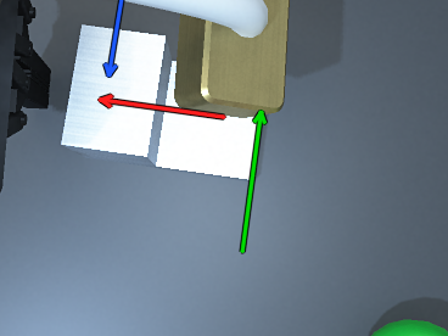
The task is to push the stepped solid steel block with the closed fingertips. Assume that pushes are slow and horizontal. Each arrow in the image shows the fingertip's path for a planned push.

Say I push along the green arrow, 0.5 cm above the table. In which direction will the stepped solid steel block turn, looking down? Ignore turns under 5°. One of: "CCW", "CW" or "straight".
CCW
